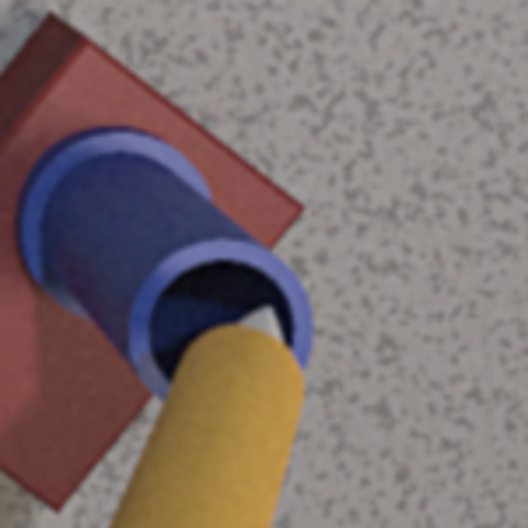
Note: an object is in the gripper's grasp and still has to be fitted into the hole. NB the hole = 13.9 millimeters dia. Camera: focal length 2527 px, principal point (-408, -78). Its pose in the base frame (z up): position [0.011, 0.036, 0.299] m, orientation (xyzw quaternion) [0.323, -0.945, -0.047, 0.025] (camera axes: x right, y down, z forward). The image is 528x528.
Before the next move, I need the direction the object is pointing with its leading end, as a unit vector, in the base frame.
[-0.27, -0.22, -0.94]
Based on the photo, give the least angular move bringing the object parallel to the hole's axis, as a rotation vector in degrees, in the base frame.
[13, -16, 0]
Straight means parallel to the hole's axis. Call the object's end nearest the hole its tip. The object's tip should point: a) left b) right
a
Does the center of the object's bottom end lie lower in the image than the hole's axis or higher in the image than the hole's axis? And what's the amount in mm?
Higher, 1.9 mm
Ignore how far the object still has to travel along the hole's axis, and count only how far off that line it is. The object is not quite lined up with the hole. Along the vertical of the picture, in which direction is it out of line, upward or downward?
Upward
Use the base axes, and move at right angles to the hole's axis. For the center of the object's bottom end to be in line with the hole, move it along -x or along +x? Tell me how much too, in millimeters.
+x, 2.1 mm
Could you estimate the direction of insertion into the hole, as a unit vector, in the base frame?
[0.00, 0.00, -1.00]
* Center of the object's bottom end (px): (266, 312)
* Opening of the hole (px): (221, 331)
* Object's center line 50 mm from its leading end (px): (208, 479)
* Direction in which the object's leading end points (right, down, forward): [0.34, -0.11, 0.94]
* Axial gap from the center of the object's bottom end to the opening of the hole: 0.3 mm
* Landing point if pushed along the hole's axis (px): (265, 311)
